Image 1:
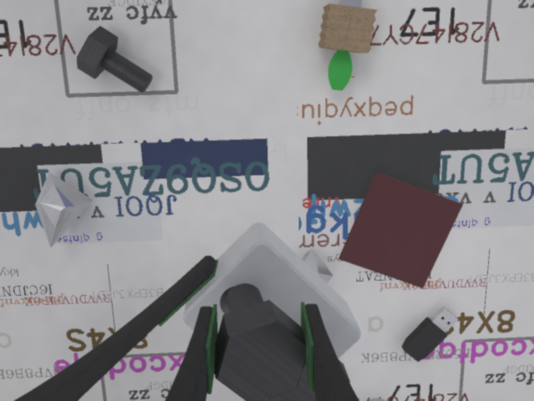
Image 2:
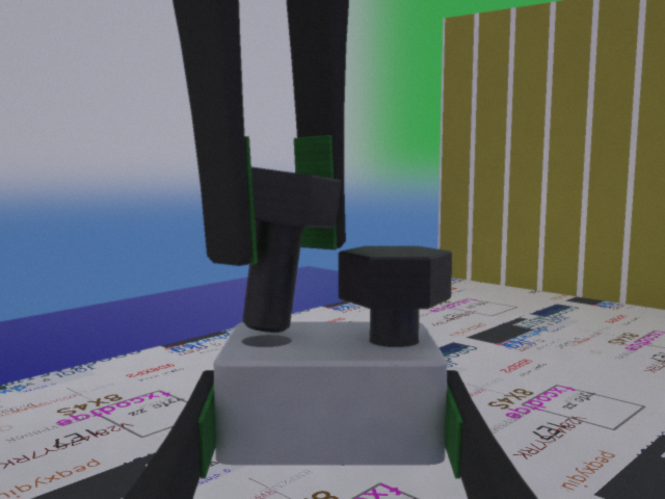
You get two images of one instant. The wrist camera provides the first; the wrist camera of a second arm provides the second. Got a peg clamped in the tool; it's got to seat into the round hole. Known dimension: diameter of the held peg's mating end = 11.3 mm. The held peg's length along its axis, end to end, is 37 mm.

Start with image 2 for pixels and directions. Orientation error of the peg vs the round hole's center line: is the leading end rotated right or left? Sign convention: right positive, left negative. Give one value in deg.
-8.0
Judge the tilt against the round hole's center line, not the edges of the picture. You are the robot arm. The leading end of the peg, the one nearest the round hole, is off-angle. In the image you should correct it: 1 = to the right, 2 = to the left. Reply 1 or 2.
1
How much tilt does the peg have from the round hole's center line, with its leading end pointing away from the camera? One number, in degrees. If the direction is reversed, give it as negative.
-1.1
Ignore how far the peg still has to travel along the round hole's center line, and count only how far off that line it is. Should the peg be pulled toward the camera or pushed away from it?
pulled
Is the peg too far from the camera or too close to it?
Too far from the camera, by 3 mm.
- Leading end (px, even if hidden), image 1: (243, 297)
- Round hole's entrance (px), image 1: (237, 302)
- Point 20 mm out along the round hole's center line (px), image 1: (238, 330)
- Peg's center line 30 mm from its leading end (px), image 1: (259, 349)
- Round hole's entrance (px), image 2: (266, 340)
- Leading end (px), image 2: (265, 327)
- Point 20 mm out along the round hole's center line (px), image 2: (265, 254)
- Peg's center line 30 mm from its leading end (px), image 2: (282, 200)
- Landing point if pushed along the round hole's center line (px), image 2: (265, 337)
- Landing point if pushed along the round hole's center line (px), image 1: (243, 295)
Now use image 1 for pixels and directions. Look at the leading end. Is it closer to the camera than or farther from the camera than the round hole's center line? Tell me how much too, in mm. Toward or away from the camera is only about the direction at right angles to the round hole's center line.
Closer, 3 mm
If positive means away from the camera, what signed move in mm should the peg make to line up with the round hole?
+3 mm
